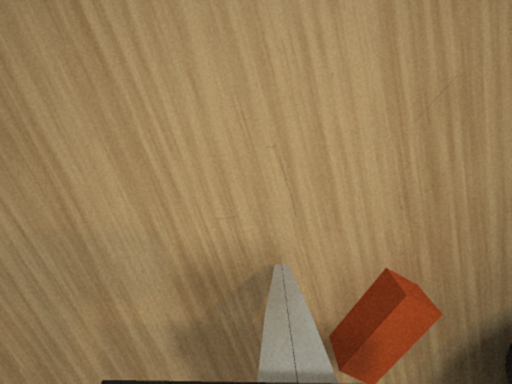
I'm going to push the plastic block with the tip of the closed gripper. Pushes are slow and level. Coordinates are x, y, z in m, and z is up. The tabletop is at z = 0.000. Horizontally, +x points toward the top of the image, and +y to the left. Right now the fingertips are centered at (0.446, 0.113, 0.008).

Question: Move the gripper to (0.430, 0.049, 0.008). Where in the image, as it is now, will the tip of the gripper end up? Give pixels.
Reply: (407, 297)

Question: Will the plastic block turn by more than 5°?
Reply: Yes
